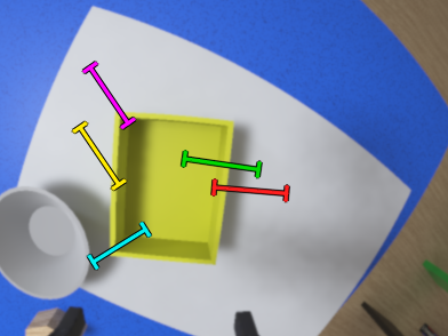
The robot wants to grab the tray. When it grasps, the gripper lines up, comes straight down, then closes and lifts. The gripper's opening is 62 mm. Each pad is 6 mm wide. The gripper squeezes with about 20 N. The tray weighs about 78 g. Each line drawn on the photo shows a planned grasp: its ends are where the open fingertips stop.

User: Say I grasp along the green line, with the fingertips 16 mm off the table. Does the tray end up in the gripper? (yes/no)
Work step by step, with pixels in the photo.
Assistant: Open fingertips: (184, 158) and (258, 169)
Way in: clear.
The fingers overlap it by 24 mm from their tips.
Width at the pads: 3 mm
Once gripped, the pads press on it head-on.
Weight: about 78 g
Center of mass: (169, 185), 46 mm horizontally from the middle of where it's gripped
The pads can hold that.
Answer: yes
